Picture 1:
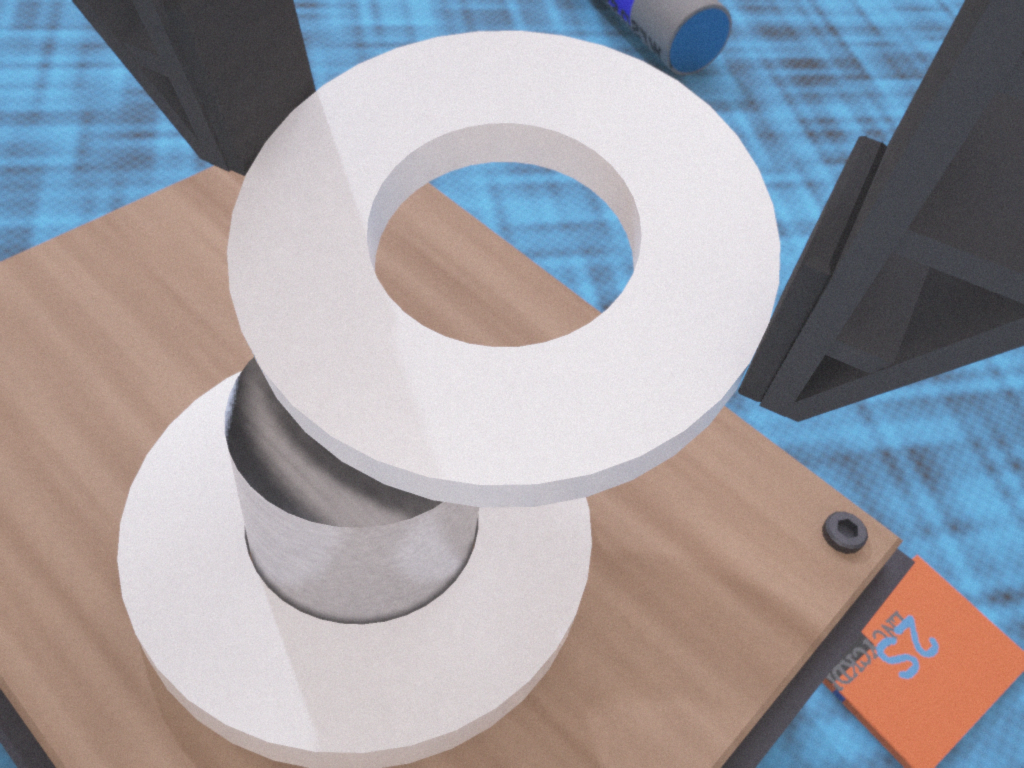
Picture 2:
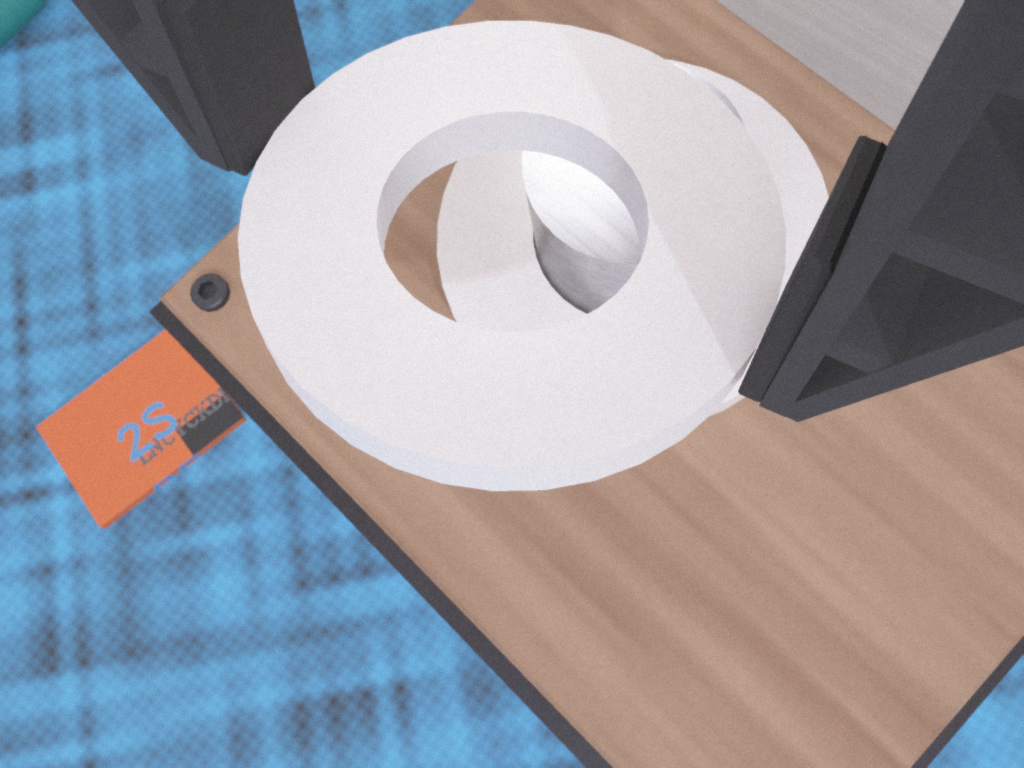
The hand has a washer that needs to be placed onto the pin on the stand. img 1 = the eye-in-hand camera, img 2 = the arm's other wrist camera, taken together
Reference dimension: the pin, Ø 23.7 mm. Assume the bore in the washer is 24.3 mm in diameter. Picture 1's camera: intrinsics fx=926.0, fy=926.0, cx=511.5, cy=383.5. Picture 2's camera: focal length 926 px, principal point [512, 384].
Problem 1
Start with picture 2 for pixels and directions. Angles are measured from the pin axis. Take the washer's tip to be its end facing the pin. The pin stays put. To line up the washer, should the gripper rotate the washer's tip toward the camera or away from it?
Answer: Rotate the tip 12° away from the camera.
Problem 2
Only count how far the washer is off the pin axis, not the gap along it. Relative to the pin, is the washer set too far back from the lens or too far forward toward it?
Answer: Too far forward toward the lens, 12.4 mm.
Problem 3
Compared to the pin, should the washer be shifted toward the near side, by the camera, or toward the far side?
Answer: Toward the far side, 12.4 mm.
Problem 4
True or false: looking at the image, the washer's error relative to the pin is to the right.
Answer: False
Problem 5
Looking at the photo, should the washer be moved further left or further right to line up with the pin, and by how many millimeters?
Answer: Further right, 12.8 mm
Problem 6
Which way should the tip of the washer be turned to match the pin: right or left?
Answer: Right
